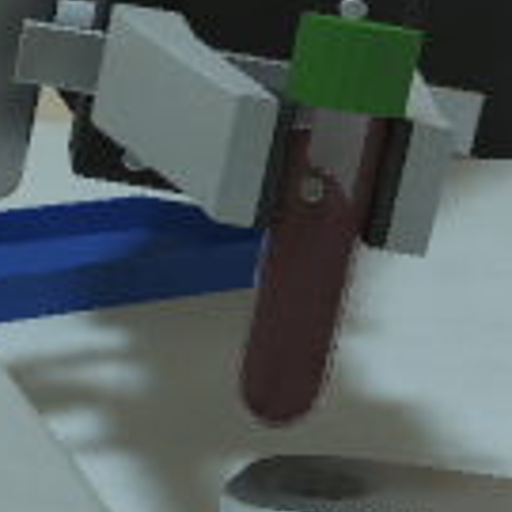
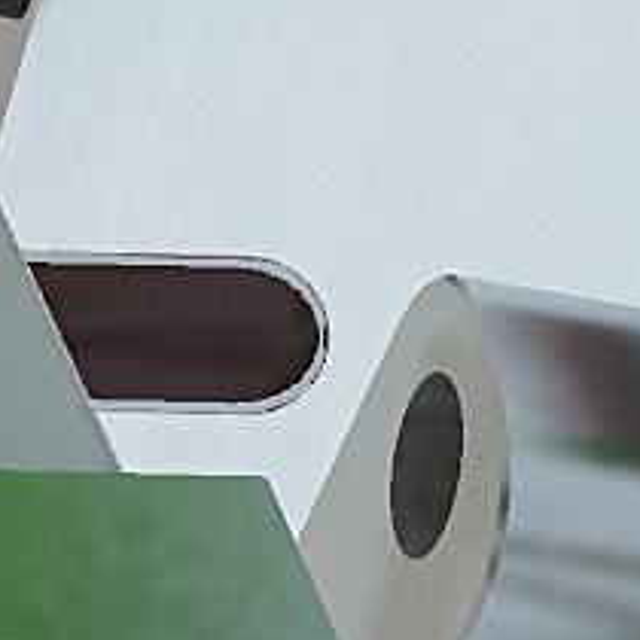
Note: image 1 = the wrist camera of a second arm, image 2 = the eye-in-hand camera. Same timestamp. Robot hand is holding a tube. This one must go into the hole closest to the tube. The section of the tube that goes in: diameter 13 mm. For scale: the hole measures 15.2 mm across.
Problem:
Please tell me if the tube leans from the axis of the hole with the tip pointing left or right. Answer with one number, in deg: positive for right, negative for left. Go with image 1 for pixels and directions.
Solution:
-9
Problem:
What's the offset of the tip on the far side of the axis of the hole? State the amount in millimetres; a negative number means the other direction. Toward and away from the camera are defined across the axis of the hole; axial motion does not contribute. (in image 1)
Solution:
-4.6
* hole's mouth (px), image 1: [321, 484]
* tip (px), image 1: [269, 426]
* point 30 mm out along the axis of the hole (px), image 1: [334, 280]
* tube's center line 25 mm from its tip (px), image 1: [309, 255]
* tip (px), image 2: [326, 337]
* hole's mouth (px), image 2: [425, 465]
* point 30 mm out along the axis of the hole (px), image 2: [60, 402]
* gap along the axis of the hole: 9.4 mm
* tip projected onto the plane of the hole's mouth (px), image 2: [439, 356]
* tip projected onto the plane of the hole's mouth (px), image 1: [266, 489]
